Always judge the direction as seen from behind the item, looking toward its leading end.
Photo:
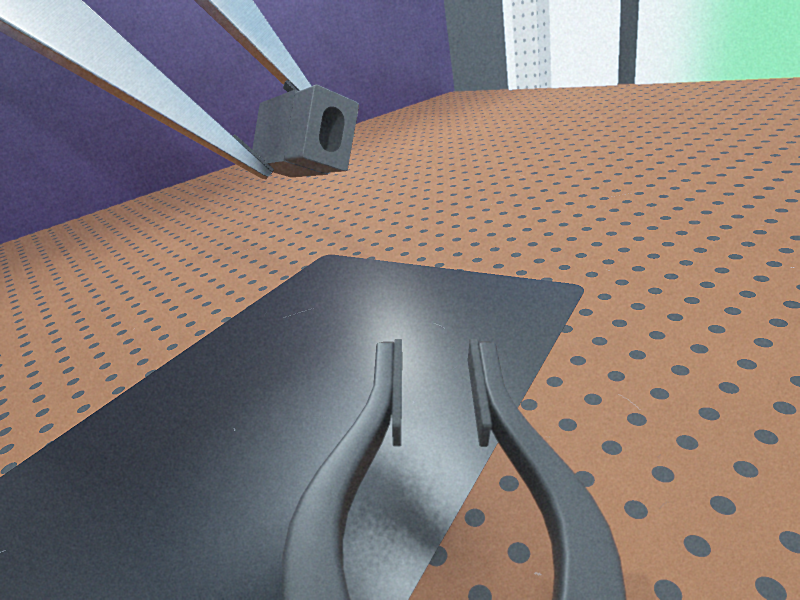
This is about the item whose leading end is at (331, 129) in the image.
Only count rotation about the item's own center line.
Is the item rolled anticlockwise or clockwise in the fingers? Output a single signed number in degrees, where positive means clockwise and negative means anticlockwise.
+32
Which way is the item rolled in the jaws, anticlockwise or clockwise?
clockwise
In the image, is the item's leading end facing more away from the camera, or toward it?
toward
